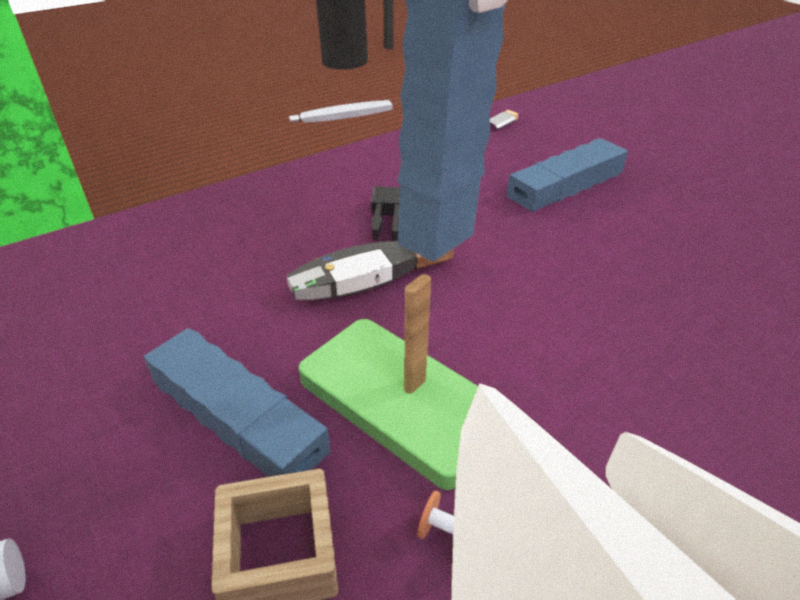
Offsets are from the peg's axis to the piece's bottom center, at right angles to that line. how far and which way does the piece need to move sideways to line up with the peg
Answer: 5.4 mm left

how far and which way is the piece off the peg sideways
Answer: 5.4 mm right

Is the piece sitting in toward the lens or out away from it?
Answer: out

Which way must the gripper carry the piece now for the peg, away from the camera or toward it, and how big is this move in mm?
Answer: Toward the camera, 4.6 mm.

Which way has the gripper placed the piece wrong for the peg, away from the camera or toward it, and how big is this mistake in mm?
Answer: Away from the camera, 4.6 mm.

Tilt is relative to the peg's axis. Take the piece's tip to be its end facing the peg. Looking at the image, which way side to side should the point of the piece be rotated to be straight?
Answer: Right

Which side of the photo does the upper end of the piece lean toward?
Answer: The right.

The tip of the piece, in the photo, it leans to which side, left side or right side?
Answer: left

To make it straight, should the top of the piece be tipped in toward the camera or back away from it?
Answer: It should be tipped 2 degrees in toward the camera.

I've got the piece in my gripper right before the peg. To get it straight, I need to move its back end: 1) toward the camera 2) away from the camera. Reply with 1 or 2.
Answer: 1
